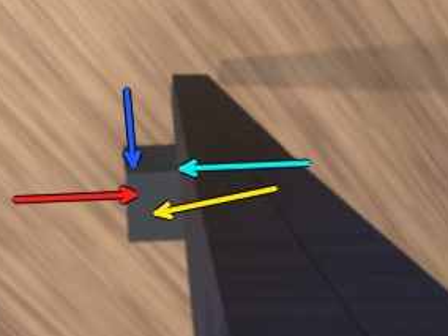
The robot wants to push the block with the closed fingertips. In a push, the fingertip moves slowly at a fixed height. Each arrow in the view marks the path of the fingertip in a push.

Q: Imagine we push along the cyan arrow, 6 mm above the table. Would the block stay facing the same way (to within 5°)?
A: No.

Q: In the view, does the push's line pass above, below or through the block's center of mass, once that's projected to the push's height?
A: Above it

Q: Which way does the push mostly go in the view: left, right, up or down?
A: left
